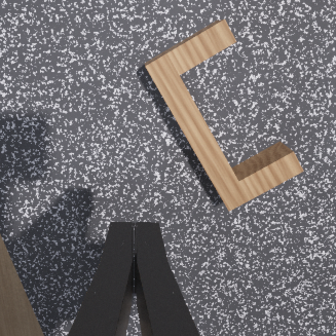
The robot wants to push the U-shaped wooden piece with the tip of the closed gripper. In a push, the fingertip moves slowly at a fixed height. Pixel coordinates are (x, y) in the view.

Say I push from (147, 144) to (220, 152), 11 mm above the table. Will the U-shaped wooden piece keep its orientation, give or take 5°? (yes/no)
no
